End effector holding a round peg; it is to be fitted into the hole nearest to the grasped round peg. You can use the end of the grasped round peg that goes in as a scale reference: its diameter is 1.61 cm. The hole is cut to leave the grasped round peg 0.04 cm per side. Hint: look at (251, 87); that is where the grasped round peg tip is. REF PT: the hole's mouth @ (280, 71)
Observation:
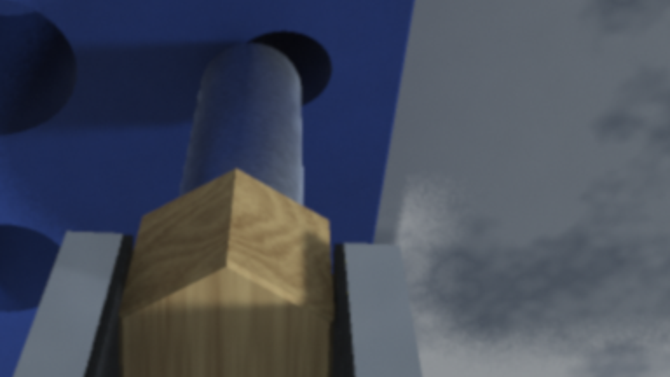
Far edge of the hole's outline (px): (284, 110)
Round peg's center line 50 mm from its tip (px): (240, 211)

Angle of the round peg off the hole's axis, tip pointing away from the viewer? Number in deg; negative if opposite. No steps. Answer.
+22

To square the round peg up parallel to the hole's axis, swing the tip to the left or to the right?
Left

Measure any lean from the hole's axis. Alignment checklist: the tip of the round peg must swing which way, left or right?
left
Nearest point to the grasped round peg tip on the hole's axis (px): (281, 81)
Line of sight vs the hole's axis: 40°

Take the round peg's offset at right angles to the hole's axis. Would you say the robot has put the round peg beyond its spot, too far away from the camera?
Yes

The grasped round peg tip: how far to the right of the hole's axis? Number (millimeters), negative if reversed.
-5

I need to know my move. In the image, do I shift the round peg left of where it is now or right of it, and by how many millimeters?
Right of it, 5 mm
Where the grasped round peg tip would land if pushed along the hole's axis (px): (250, 77)
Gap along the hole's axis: 2 mm
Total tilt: 22°
